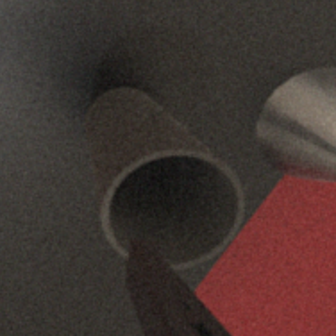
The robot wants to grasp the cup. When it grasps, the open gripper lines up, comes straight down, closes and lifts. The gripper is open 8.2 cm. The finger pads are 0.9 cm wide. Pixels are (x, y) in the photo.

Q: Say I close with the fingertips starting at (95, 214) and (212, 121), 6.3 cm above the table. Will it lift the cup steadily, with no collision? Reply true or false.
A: true
